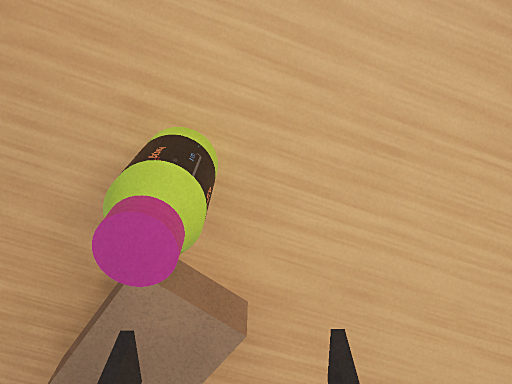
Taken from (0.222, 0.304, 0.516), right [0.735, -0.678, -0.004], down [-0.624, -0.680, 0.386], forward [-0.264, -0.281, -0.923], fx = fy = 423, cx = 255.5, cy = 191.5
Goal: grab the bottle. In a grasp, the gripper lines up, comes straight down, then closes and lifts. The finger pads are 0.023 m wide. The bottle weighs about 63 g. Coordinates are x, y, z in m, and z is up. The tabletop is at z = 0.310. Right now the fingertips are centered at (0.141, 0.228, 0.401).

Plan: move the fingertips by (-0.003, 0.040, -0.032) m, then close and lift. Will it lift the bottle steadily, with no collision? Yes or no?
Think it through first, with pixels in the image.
Open fingertips: (78, 241) and (245, 239)
Their height above the table: 0.059 m
Way in: clear.
The fingers overlap it by 0.029 m from their tips.
Width at the pads: 0.037 m
Once gripped, the pads press on it about 5° from head-on.
Weight: about 63 g
Center of mass: (165, 193), 0.009 m horizontally from the middle of where it's gripped
The pads can hold that.
Answer: Yes
